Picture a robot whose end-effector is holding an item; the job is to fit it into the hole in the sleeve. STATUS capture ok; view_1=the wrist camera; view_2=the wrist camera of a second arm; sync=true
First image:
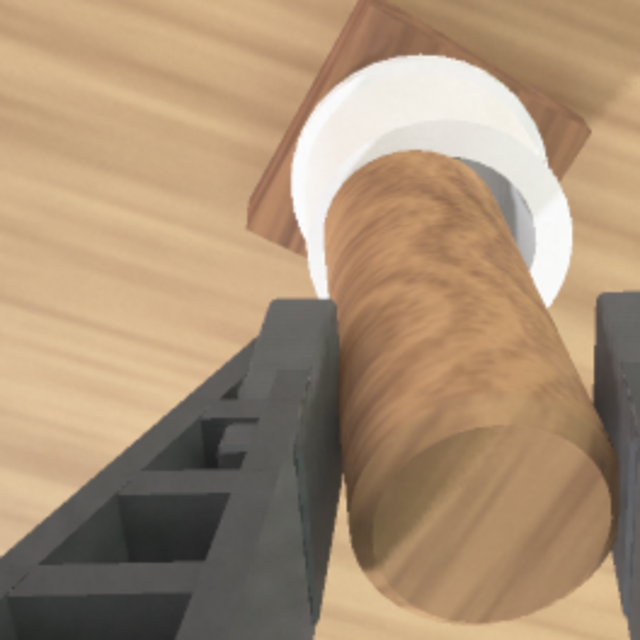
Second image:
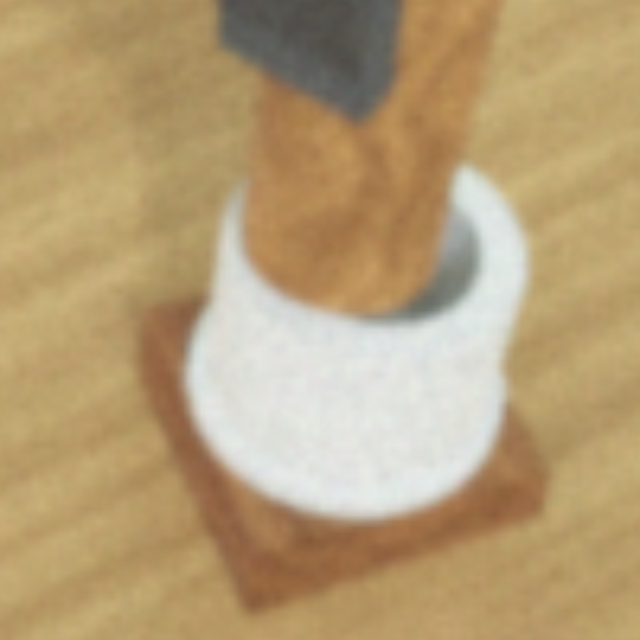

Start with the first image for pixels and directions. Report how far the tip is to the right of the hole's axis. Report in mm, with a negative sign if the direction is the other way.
-3.5
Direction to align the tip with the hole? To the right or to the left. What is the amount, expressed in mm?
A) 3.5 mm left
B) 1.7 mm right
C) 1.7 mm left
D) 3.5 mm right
D
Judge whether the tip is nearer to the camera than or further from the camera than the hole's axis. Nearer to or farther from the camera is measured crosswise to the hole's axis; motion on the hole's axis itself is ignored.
Nearer
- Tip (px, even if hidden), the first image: (412, 230)
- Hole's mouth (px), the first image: (442, 248)
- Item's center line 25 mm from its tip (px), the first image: (431, 302)
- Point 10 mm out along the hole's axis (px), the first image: (450, 275)
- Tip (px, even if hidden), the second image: (336, 249)
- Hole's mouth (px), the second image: (375, 243)
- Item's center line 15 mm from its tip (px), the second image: (352, 170)
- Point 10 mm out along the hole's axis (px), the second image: (387, 191)
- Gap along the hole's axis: 0.1 mm
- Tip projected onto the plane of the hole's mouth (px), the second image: (336, 250)
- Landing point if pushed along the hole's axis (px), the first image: (411, 230)
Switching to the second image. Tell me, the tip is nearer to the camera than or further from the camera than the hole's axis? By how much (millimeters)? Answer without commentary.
2.6 mm nearer
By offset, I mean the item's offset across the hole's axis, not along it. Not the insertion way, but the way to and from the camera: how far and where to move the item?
2.6 mm farther from the camera
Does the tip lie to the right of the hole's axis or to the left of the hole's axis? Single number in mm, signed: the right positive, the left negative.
-4.9
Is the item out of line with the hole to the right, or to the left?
left
